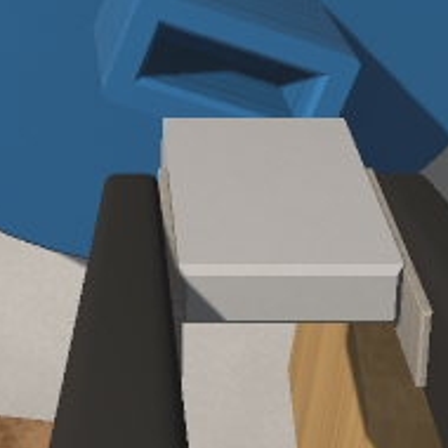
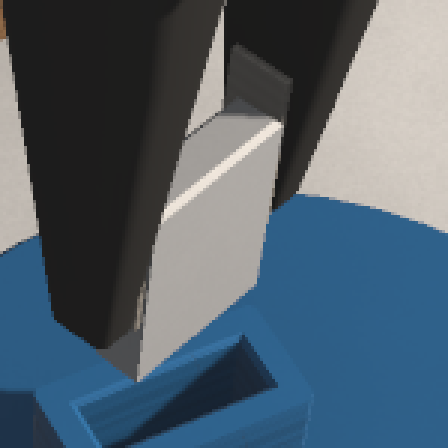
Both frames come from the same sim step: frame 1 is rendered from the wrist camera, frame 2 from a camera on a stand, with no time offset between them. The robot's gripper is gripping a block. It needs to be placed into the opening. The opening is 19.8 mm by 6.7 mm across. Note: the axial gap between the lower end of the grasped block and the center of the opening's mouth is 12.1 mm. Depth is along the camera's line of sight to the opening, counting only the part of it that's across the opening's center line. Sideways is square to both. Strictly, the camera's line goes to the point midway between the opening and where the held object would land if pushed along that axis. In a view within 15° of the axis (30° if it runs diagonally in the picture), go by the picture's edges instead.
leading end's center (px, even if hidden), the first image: [251, 139]
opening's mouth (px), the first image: [232, 79]
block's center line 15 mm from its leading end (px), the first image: [273, 226]
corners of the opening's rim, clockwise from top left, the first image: [162, 27], [321, 79], [299, 129], [141, 79]
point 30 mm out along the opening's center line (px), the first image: [292, 232]
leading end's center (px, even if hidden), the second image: [176, 322]
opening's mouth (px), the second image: [173, 394]
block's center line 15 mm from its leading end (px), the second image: [189, 225]
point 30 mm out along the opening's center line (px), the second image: [193, 219]
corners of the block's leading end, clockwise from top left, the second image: [104, 357], [214, 265], [246, 287], [136, 380]
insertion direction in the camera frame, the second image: [-0.01, 0.55, 0.83]
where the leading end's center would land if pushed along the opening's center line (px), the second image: [168, 389]
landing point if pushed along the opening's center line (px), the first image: [230, 86]
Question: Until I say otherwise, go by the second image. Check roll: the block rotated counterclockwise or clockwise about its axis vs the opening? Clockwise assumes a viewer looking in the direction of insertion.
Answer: counterclockwise
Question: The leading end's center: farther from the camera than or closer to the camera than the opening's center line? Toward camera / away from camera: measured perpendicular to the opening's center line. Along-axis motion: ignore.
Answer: farther
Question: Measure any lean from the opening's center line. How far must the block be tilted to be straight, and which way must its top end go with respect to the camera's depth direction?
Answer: 4 degrees, top end toward the camera
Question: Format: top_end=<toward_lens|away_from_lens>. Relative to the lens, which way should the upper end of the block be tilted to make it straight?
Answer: top_end=toward_lens
